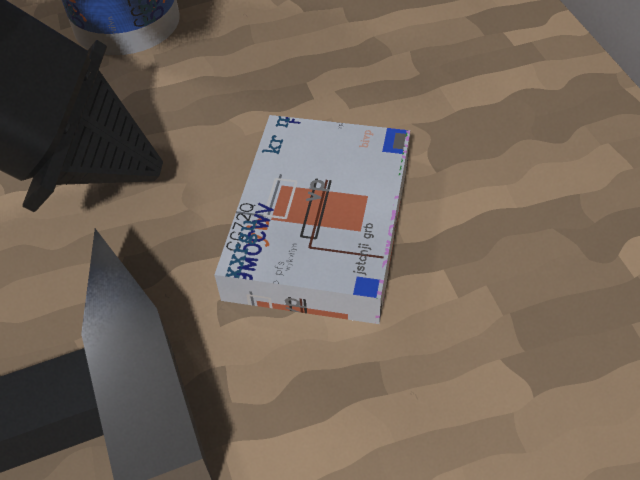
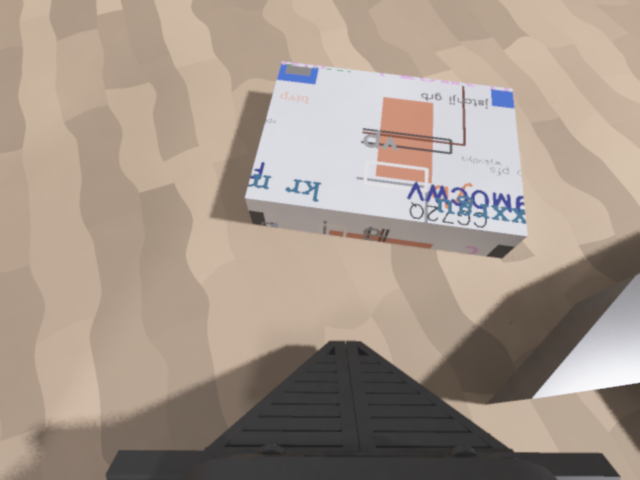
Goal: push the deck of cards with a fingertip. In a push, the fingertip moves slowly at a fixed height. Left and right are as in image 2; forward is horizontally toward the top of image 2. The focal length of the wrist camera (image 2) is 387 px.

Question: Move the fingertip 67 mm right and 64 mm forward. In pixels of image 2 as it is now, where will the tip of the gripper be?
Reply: (514, 178)

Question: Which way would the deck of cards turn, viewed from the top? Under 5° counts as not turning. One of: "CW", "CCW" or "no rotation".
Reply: CCW

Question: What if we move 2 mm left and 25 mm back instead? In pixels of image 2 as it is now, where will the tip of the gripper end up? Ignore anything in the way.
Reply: (340, 438)

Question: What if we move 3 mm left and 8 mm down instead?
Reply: (334, 352)

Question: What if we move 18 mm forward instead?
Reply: (343, 290)
